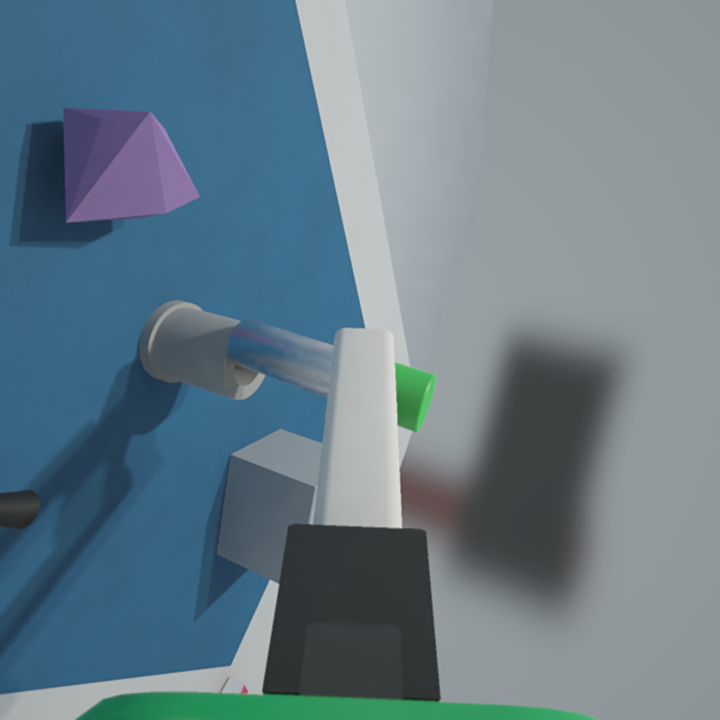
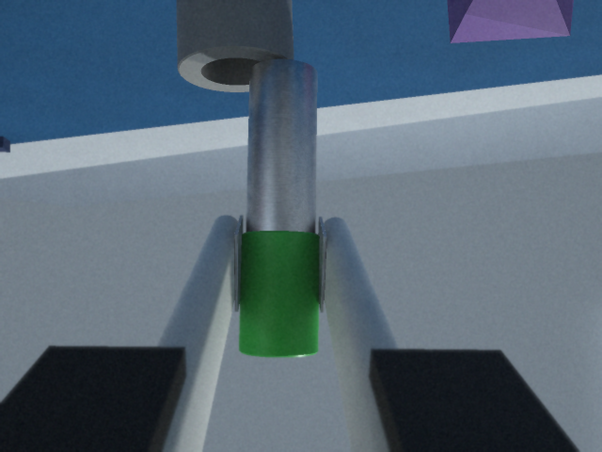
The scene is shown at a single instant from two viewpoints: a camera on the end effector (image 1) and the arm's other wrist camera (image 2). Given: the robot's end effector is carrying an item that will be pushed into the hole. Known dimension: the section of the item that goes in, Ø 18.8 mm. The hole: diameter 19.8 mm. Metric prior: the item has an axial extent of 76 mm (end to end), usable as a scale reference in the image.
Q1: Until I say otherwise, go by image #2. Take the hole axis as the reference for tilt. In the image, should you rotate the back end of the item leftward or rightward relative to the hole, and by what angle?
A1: Rightward, 3°
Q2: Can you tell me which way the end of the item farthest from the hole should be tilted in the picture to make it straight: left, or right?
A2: Right
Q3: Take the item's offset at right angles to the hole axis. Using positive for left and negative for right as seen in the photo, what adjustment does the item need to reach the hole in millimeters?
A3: +13.0 mm
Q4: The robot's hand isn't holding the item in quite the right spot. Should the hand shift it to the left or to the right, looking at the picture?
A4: It should shift it to the left.
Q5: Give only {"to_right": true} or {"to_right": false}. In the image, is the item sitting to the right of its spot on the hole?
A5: {"to_right": true}
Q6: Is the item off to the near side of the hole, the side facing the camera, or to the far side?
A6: near
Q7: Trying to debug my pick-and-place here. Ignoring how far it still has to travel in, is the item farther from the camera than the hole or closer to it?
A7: Closer
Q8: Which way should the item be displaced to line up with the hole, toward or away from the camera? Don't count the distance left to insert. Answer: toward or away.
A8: away
